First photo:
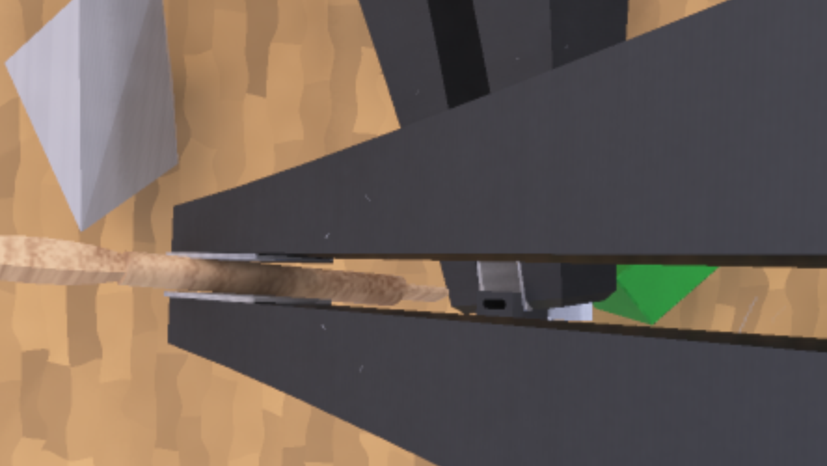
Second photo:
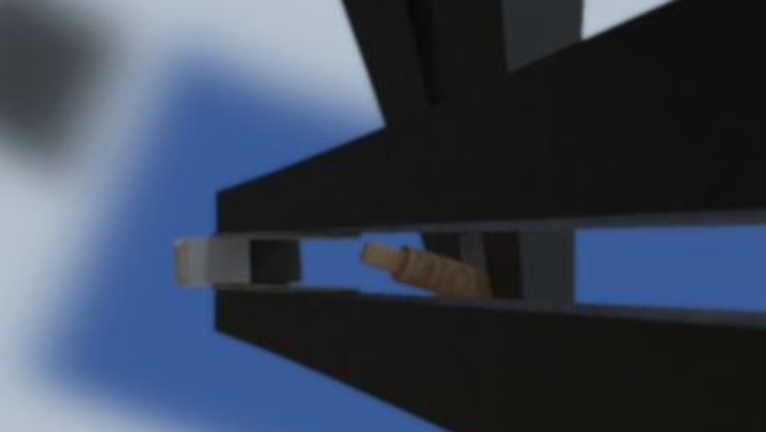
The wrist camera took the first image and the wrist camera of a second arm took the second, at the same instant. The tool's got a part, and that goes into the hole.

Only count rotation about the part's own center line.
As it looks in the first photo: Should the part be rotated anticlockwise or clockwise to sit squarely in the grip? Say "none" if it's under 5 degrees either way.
clockwise
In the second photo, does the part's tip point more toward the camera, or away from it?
toward
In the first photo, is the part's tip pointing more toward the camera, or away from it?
away
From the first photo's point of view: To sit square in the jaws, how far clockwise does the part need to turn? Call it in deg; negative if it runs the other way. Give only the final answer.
+20
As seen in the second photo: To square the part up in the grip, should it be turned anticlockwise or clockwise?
anticlockwise
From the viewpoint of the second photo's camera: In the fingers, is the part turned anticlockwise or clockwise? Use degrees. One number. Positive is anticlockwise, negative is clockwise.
-20
